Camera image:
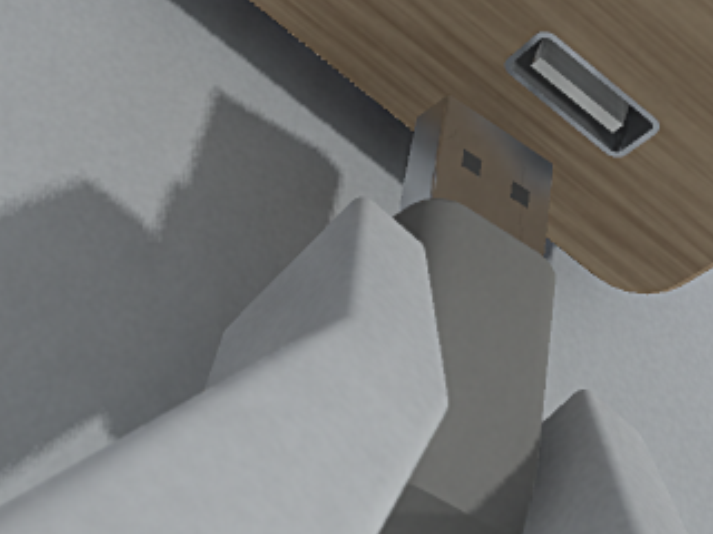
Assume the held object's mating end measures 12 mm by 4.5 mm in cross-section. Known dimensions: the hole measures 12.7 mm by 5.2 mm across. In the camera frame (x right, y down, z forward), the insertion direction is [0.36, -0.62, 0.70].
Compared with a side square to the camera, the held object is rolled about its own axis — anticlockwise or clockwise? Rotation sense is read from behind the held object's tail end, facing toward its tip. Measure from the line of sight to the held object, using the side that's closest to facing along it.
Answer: Clockwise

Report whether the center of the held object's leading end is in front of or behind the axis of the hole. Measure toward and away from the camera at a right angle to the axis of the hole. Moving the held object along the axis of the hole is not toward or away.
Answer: Behind

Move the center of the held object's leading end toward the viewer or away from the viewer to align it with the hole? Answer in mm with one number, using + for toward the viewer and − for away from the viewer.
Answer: 3.0

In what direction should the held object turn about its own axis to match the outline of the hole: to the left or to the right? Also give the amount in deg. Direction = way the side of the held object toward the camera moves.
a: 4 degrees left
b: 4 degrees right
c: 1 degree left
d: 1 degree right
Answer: a

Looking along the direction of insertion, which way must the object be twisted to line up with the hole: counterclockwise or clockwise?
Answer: counterclockwise

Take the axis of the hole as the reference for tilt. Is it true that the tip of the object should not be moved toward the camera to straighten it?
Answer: Yes

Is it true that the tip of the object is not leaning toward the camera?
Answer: No

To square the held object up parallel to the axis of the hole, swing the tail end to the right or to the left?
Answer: Left

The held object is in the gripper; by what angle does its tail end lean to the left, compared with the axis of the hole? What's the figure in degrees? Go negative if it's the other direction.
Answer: -11
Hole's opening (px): (581, 95)
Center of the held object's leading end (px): (485, 139)
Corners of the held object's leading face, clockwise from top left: (415, 116), (449, 91), (555, 163), (520, 185)
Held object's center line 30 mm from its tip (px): (439, 447)
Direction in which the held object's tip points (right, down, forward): [0.19, -0.73, 0.65]

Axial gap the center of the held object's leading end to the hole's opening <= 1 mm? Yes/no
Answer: No
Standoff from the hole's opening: 6.5 mm
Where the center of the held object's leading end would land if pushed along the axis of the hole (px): (505, 94)
